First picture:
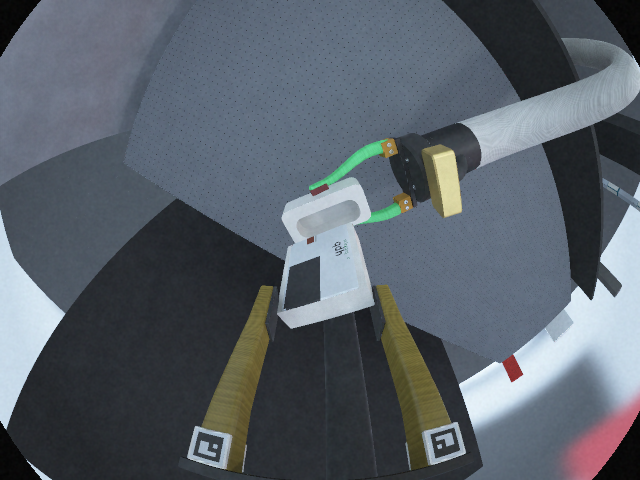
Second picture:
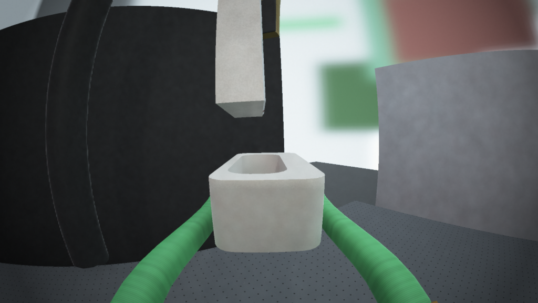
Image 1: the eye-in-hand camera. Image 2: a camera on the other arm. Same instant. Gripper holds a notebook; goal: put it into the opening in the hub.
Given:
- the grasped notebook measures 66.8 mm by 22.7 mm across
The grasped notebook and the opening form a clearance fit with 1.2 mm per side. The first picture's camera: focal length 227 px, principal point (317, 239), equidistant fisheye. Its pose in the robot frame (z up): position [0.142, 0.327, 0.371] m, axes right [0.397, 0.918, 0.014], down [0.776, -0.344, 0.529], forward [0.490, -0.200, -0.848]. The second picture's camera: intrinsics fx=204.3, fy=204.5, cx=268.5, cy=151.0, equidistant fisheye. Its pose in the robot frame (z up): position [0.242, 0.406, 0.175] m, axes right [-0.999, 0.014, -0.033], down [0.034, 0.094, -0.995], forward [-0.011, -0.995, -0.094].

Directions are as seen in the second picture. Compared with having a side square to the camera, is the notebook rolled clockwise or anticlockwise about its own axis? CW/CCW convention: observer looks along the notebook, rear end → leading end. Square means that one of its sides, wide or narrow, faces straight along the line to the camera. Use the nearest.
Clockwise

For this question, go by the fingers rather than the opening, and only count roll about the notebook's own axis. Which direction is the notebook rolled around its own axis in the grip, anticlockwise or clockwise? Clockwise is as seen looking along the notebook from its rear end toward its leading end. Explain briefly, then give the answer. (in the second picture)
Across its leading end, its midline runs from (227, 112) to (262, 110)
Square in the fingers, that would run from (230, 113) to (261, 109)
So it's rolled about 24° anticlockwise
Final answer: Anticlockwise

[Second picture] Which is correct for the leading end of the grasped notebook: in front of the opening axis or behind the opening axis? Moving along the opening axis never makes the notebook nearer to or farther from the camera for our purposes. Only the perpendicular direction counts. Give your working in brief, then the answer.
The second picture: leading end at (245, 111), opening at (259, 161)
The first picture: leading end at (322, 243), opening at (328, 219)
Let g be the gap along the axis, d the offset away from the second picture's camera, and s the offset to the right in the second picture
s ≈ -7.4 mm
In the second picture it looks 29.0 mm out along the axis: 0.99 g + 0.14 d = 29.0
In the first picture it looks -7.5 mm across the axis (right is positive): -0.94 d - 0.35 s = -7.5
Solving: g = 27.8 mm, d = 10.7 mm
Final answer: Behind

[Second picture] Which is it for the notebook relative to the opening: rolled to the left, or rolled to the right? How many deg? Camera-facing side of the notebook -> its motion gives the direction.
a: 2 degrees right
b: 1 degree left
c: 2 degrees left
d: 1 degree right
a

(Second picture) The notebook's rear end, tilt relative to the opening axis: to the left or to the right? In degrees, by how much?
Left, 2 degrees

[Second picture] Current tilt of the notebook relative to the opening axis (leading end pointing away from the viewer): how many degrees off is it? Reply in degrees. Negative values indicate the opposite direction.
-1
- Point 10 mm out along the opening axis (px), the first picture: (328, 223)
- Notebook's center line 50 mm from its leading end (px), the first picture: (323, 278)
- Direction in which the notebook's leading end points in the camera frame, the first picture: [0.00, -0.55, 0.84]
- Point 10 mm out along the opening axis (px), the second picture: (258, 142)
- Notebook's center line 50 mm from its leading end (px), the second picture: (243, 35)
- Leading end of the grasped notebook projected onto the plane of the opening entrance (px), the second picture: (246, 158)
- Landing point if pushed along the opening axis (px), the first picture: (322, 229)

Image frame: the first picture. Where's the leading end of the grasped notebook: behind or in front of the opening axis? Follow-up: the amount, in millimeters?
Behind, 11.0 mm
